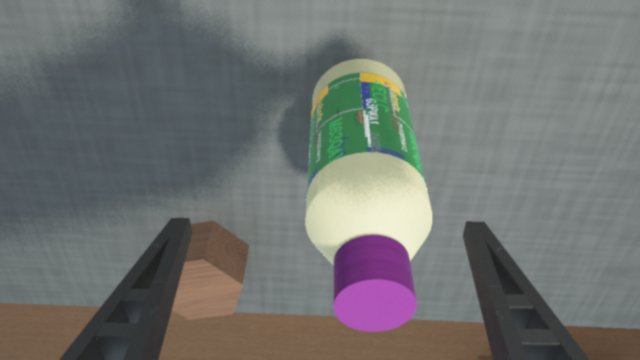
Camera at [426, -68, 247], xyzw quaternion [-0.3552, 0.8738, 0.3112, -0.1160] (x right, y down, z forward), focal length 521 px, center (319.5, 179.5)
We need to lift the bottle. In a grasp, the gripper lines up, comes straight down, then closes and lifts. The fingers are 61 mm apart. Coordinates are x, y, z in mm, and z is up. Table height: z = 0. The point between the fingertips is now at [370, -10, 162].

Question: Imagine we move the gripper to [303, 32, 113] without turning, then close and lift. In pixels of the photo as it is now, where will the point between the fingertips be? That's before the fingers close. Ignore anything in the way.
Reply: [376, 281]

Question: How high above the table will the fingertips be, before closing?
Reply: 113 mm

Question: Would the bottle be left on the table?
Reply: Yes.
